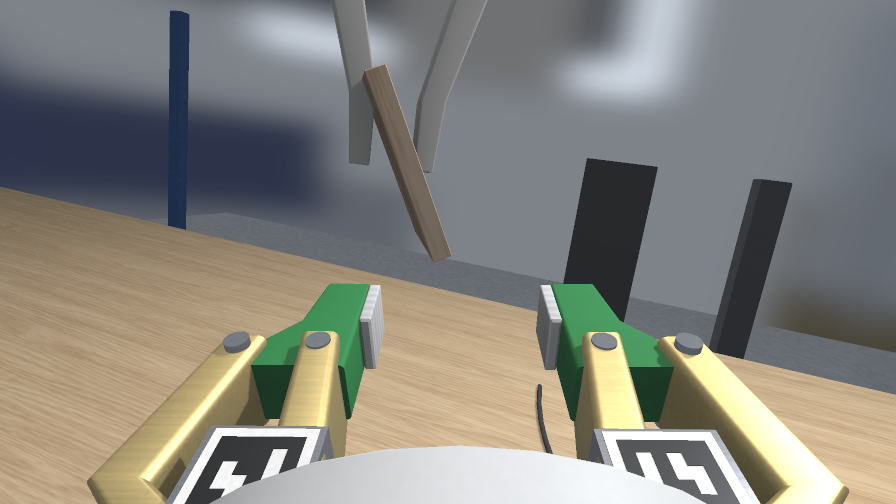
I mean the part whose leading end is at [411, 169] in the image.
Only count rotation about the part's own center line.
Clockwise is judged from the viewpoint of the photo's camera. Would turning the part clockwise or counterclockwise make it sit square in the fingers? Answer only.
Clockwise
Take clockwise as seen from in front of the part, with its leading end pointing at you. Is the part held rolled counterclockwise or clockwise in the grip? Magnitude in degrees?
26.6 deg counterclockwise
